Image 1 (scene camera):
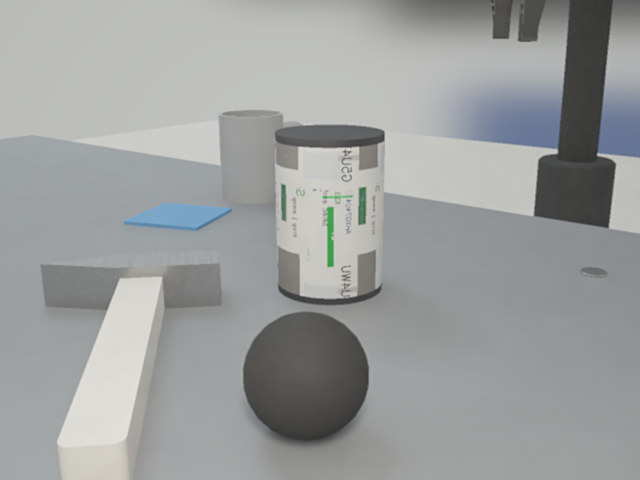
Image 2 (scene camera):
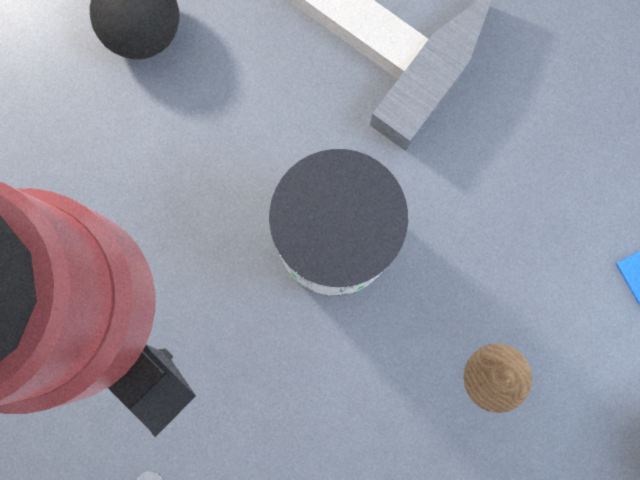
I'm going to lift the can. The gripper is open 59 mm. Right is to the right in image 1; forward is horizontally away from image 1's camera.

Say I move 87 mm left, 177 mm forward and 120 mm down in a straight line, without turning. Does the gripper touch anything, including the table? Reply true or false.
false
